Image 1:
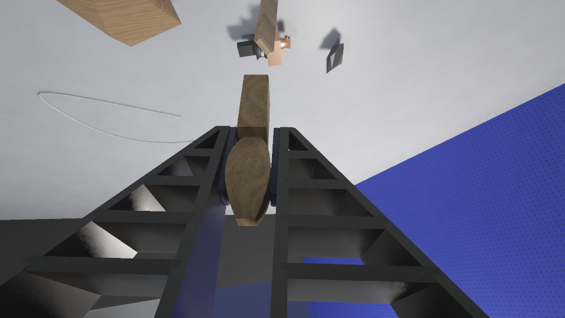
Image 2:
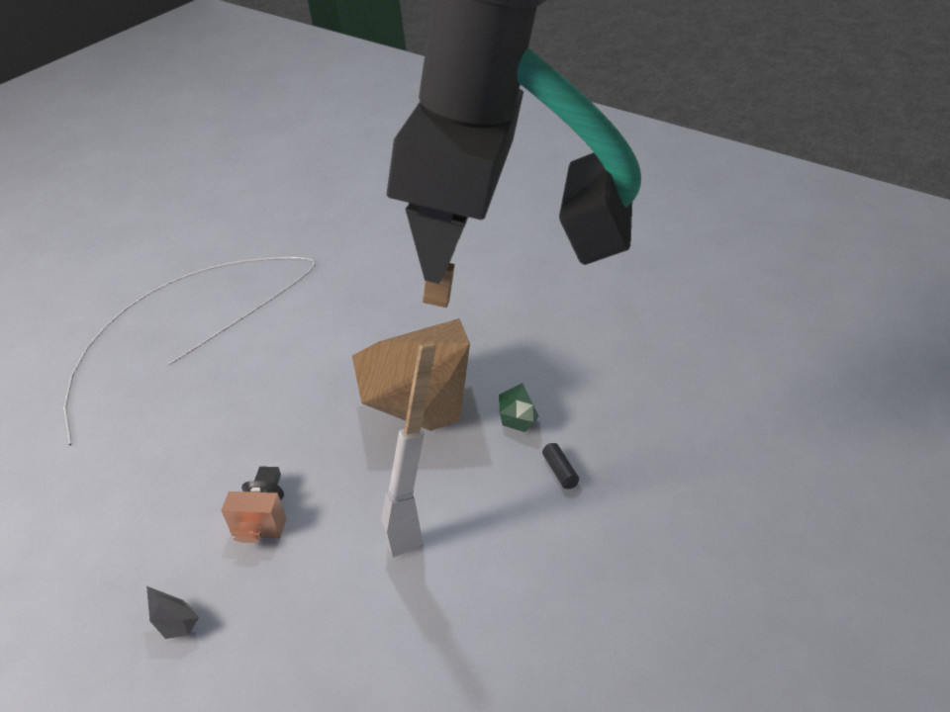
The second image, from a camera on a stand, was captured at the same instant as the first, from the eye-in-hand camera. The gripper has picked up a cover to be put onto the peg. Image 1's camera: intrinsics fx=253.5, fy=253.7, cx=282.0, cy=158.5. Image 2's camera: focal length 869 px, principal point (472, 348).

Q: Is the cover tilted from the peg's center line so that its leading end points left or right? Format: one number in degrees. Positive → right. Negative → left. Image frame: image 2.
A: +2.2

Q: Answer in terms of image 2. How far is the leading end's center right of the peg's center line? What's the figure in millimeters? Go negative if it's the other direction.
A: +0.1

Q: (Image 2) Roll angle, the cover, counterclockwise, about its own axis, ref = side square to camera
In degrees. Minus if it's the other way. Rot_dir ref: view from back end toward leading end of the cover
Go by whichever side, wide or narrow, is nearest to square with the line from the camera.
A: -7.4

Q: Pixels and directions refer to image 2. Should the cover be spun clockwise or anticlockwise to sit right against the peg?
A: anticlockwise

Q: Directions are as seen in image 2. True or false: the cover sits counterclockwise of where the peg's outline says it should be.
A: False.
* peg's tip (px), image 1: (263, 46)
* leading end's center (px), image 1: (257, 90)
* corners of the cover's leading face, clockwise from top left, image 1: (243, 73), (268, 74), (270, 105), (248, 105)
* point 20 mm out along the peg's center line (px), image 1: (259, 76)
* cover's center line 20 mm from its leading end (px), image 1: (253, 136)
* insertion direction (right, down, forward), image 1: [0.03, -0.80, 0.60]
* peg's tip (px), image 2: (427, 345)
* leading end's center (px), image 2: (436, 301)
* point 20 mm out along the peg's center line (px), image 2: (433, 314)
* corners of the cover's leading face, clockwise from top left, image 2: (425, 295), (449, 300), (446, 308), (422, 303)
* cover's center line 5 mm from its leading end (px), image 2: (437, 293)
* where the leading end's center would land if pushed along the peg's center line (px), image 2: (428, 345)
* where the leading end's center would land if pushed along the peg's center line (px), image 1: (263, 46)

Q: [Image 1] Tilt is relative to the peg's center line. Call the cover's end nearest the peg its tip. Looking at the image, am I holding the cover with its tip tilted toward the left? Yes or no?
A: Yes

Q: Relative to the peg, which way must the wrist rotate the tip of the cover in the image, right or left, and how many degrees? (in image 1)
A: Right, 1.9 degrees
